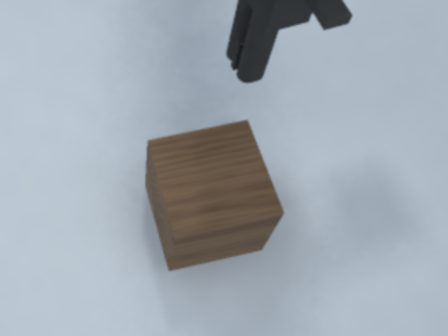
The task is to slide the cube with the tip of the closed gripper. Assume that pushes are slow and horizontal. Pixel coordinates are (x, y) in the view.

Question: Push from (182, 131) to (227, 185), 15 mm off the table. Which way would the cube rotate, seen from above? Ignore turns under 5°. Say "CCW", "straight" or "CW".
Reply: CW
